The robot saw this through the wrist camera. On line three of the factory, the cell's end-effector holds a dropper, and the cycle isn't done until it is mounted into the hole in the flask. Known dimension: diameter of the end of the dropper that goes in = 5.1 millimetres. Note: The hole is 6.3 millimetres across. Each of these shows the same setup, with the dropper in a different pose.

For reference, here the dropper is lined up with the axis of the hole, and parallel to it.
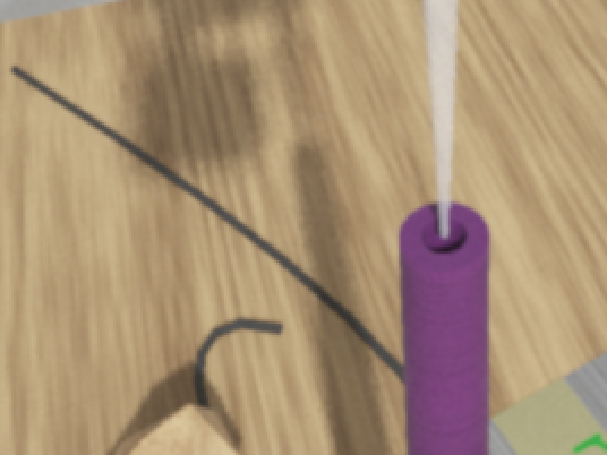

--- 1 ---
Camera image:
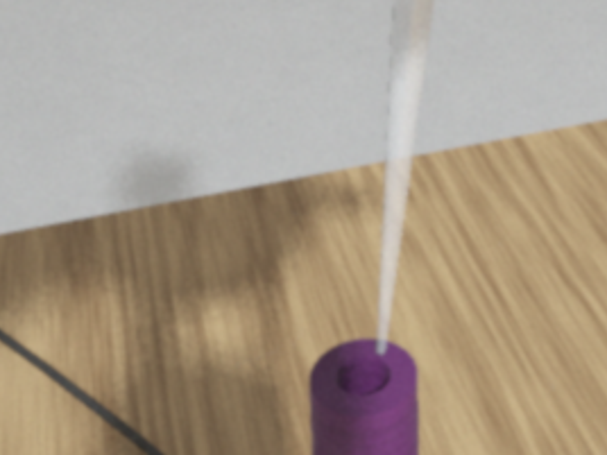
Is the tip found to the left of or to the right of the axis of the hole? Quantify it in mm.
right, 2.1 mm
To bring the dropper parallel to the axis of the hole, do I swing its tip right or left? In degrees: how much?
right, 6°

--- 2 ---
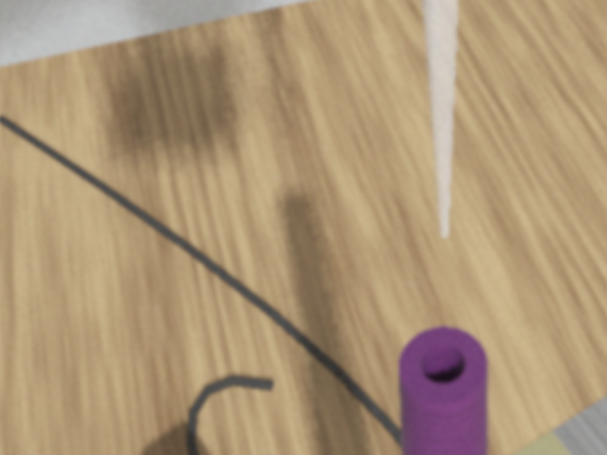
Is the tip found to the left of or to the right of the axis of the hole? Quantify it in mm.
right, 0.5 mm
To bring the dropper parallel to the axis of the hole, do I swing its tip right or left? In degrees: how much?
0°

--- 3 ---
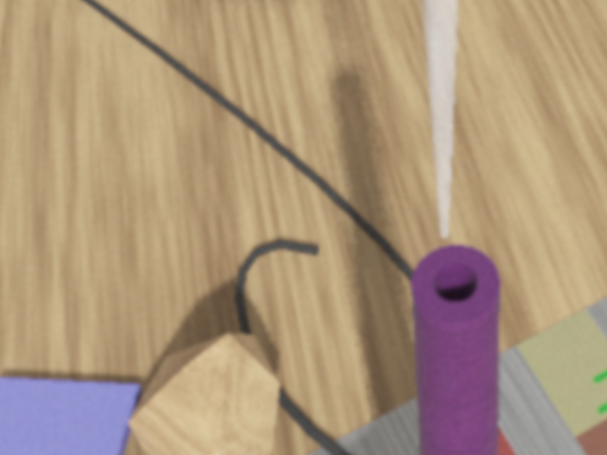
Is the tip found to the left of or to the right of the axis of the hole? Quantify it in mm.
left, 1.4 mm
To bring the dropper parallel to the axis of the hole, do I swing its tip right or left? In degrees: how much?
0°

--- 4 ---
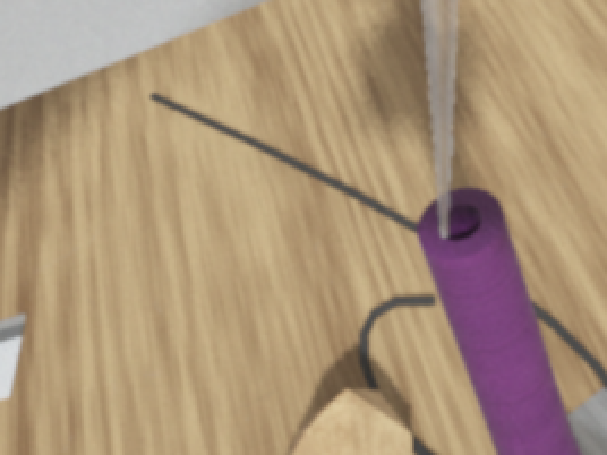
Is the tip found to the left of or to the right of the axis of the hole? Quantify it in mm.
left, 2.6 mm
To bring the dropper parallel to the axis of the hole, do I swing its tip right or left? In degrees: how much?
right, 13°

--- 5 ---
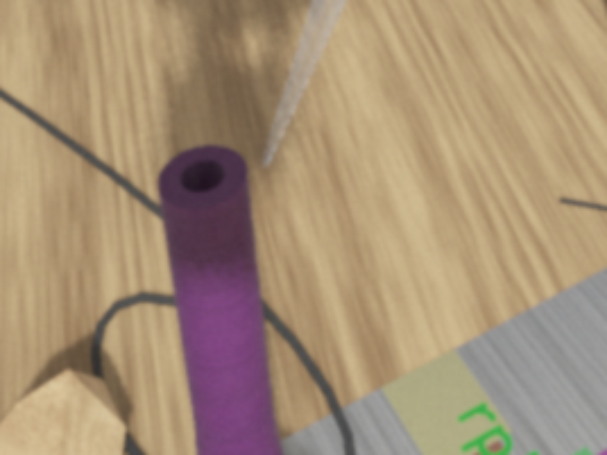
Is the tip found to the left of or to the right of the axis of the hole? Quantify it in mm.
right, 8.6 mm
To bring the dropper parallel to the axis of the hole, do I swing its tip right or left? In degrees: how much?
right, 17°

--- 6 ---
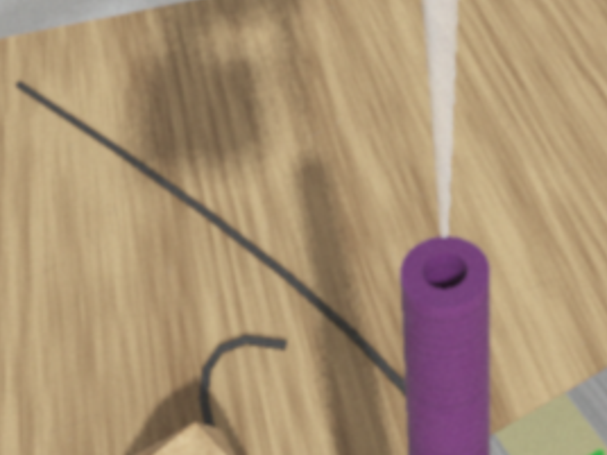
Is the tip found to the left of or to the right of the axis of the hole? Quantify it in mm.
0.0 mm
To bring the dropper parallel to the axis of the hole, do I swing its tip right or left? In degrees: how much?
0°

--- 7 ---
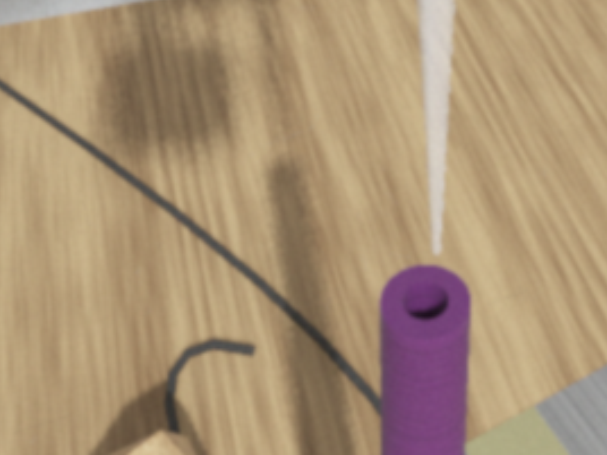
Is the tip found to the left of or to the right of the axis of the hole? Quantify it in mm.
right, 1.3 mm
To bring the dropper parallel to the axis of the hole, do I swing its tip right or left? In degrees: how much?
left, 1°
